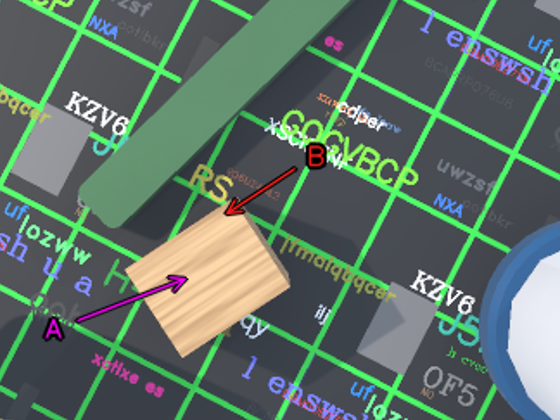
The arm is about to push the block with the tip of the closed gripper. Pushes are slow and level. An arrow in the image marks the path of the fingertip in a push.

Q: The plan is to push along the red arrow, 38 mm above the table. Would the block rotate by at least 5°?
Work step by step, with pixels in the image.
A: The push goes from (294, 169) to (227, 213).
In the image, it goes mostly left.
The center of mass is at (211, 272).
The push's line passes above the center of mass.
Pushing left, above the center of mass, turns it counterclockwise.
Answer: Yes.
